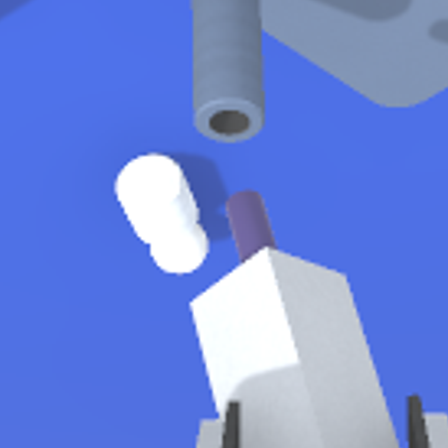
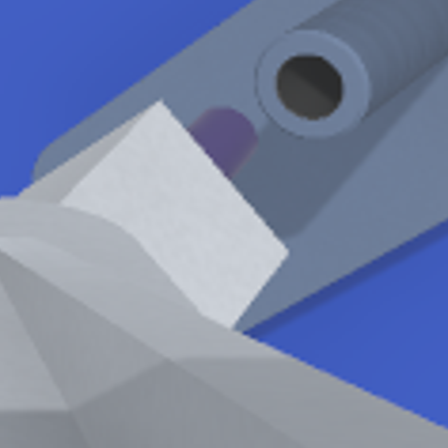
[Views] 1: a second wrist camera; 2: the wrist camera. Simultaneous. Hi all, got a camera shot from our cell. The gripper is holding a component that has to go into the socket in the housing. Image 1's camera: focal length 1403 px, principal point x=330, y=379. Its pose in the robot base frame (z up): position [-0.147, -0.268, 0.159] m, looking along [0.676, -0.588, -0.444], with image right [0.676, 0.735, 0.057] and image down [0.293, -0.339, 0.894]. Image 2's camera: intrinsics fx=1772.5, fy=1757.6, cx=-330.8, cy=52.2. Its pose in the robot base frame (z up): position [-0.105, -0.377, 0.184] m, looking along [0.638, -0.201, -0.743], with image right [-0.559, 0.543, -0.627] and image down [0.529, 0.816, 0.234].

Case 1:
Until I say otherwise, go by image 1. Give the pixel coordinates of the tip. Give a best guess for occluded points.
x=243, y=201

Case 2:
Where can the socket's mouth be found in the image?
x=229, y=122

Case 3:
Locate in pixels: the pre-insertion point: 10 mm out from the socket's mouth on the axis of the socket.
x=231, y=184

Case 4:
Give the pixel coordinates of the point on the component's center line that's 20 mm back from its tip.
x=280, y=330

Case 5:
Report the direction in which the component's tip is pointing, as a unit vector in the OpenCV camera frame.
[-0.26, -0.87, 0.43]

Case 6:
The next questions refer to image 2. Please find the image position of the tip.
x=227, y=133

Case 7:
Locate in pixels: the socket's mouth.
x=309, y=87

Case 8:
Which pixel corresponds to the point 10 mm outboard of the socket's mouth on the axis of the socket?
x=262, y=118

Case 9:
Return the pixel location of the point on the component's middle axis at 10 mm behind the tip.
x=173, y=194

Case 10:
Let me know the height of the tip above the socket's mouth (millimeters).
11.1

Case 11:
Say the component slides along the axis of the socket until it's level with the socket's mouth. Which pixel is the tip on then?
x=280, y=98

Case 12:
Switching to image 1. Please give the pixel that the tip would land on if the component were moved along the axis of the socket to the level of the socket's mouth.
x=241, y=132

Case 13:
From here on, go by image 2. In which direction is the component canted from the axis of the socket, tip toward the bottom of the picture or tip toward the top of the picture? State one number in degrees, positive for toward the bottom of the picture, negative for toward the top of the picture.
-12

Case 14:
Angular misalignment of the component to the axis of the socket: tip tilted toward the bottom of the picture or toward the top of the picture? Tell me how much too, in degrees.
12° up

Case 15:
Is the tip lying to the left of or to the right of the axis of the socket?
left

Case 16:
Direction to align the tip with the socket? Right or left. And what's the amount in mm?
2.2 mm right

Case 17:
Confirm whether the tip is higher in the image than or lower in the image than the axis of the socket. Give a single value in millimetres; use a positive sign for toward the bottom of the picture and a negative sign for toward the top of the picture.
1.5

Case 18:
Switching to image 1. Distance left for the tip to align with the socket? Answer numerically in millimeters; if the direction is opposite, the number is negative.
1.5
